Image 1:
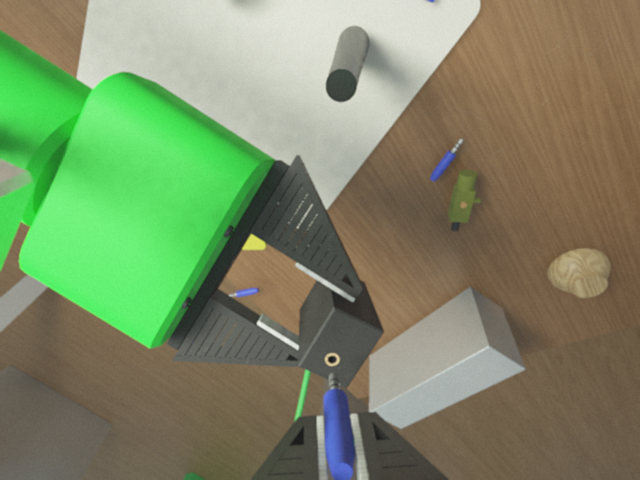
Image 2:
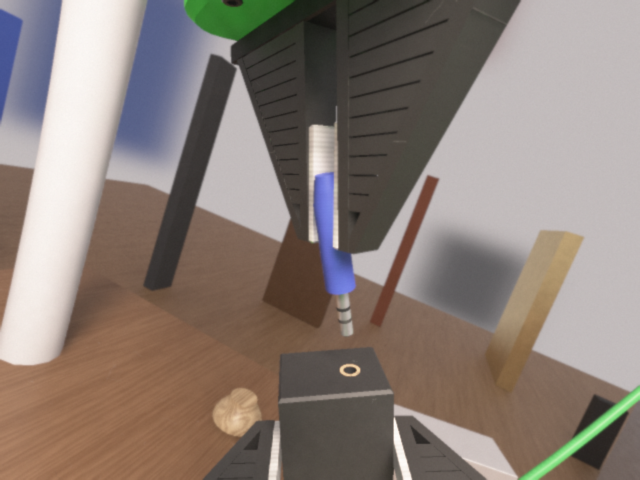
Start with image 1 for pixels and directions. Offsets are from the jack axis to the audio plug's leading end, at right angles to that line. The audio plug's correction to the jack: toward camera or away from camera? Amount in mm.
Away from camera, 1 mm.
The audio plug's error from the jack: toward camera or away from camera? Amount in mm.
Toward camera, 1 mm.
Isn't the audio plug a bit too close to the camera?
Yes
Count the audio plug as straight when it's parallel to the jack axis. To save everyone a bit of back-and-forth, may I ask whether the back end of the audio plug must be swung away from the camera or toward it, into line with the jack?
Away
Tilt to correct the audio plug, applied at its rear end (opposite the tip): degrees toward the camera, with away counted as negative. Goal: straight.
-8°
